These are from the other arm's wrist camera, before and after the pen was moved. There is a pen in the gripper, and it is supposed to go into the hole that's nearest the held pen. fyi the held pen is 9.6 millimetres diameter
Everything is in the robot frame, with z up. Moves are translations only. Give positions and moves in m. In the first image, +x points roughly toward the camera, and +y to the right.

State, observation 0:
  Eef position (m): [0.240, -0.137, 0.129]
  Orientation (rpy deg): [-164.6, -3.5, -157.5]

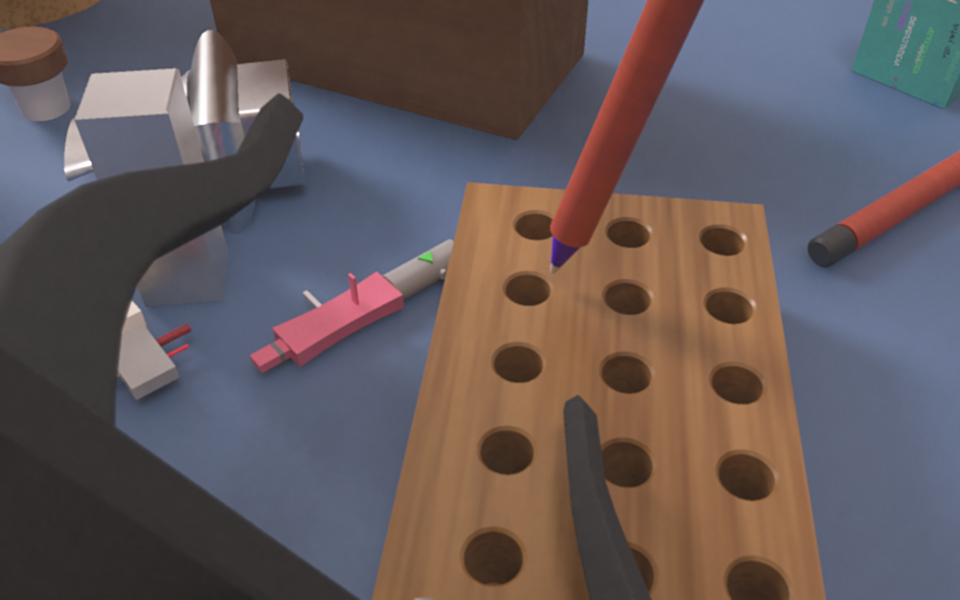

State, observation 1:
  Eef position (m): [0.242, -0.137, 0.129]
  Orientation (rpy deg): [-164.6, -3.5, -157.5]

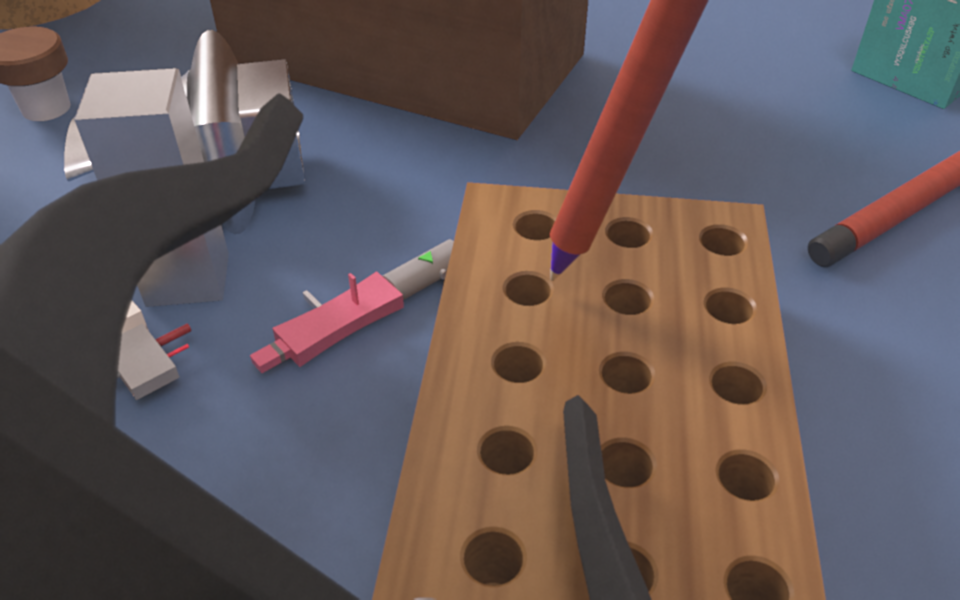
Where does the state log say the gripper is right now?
[0.242, -0.137, 0.129]
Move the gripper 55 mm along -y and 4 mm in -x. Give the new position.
[0.238, -0.192, 0.129]
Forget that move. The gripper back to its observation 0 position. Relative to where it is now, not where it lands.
[-0.002, 0.000, 0.000]
